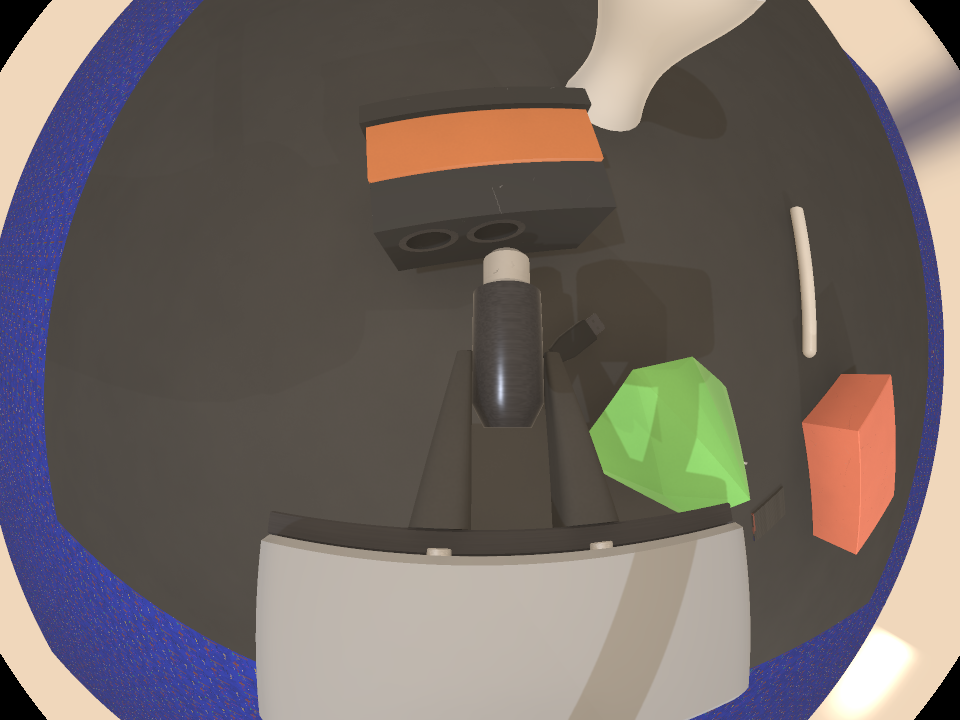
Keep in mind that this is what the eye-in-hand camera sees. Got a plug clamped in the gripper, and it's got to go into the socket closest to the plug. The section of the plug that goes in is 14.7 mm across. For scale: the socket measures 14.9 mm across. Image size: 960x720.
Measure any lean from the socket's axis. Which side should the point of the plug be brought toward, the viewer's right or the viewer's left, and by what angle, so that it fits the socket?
The viewer's left, 8.0°
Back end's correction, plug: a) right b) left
a
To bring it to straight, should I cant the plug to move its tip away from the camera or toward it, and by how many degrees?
Tip toward the camera, 12.4°
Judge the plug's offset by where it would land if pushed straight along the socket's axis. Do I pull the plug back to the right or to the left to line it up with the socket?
left
